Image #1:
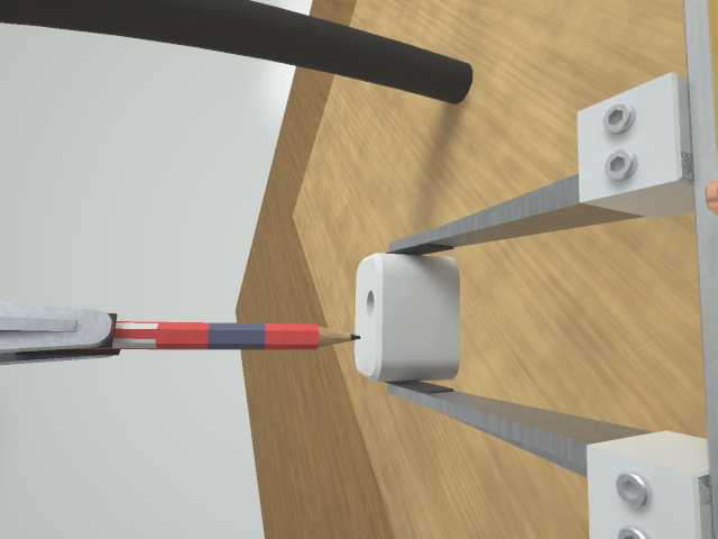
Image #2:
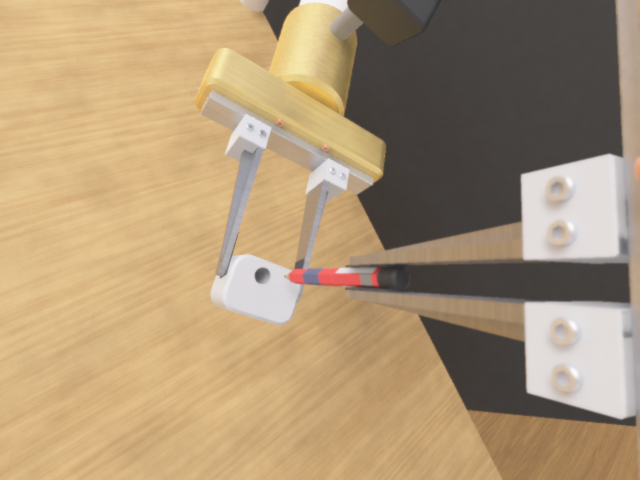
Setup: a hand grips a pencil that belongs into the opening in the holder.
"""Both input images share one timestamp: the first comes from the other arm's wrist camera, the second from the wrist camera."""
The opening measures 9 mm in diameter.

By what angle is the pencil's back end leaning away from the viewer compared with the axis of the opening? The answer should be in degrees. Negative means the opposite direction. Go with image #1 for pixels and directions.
0.0
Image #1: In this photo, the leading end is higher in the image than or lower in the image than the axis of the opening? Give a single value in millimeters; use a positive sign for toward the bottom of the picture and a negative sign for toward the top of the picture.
10
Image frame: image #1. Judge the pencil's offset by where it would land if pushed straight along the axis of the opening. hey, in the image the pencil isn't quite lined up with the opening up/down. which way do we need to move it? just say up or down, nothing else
up
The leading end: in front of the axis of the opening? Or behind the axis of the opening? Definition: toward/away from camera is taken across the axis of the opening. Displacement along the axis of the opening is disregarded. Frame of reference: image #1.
in front
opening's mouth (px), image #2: (262, 275)
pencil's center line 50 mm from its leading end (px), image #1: (190, 335)
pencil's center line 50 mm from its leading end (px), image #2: (331, 277)
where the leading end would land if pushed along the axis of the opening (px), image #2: (281, 276)
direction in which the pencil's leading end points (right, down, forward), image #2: [-0.47, 0.07, 0.88]
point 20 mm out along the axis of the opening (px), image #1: (308, 302)
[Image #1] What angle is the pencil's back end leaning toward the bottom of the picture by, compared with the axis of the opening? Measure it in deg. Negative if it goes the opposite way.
0.0
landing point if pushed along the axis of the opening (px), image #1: (372, 337)
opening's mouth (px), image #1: (370, 304)
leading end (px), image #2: (284, 276)
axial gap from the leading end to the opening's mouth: 4 mm
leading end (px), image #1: (360, 337)
